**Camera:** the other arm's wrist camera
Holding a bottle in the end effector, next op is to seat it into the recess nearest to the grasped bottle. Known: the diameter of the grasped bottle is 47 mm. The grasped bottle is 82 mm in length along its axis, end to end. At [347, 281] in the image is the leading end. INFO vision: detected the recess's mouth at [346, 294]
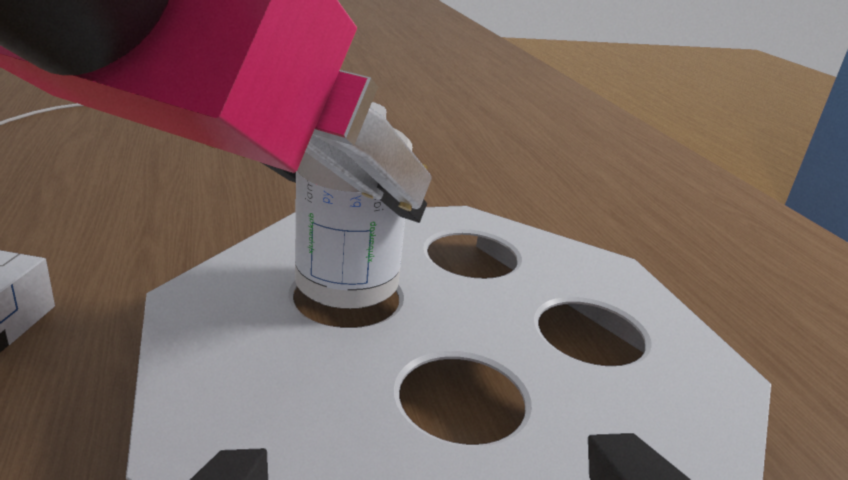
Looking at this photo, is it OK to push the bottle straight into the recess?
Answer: Yes. It's lined up and straight, so guide it straight in.

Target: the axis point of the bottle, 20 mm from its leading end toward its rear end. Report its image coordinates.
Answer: [349, 243]

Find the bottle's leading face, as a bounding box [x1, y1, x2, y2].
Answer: [299, 257, 393, 308]

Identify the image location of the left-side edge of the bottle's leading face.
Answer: [299, 279]

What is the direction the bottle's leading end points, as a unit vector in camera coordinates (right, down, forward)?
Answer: [-0.10, 0.88, 0.47]

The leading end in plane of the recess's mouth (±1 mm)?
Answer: no

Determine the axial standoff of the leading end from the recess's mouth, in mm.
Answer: 7.0

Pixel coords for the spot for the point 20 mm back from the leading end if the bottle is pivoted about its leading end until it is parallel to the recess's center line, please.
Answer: [349, 243]

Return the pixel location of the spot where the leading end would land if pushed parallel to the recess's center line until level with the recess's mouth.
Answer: [346, 294]
